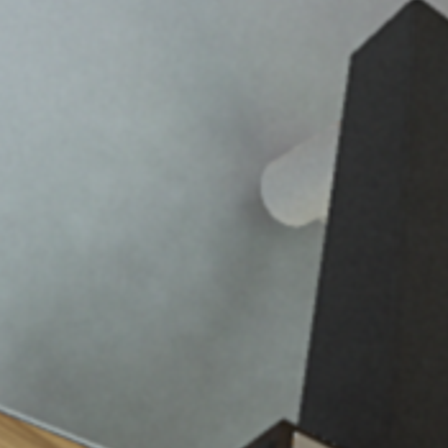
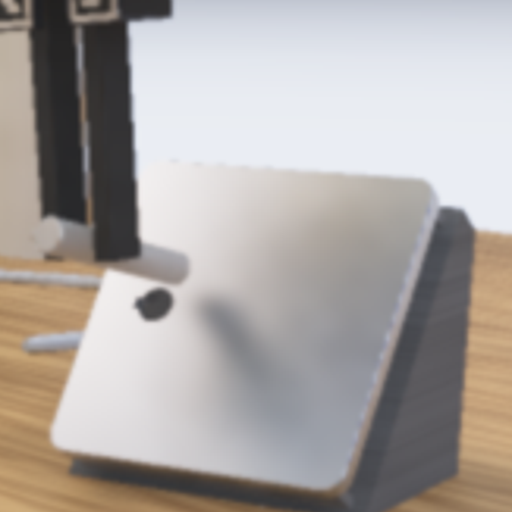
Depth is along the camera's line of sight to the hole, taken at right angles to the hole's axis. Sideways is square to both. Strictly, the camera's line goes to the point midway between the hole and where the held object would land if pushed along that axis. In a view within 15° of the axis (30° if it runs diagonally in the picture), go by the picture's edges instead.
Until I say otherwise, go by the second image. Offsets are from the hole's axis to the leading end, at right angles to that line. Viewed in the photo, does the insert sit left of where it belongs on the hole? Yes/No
No
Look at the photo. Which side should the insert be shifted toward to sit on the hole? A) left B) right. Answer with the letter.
A
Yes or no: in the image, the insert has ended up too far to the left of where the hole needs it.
No
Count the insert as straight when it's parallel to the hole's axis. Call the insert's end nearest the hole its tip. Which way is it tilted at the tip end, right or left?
right
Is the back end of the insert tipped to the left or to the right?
left
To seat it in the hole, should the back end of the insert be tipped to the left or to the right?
right
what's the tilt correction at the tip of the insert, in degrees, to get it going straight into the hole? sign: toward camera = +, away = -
+2°
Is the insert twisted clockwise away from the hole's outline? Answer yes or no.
Yes
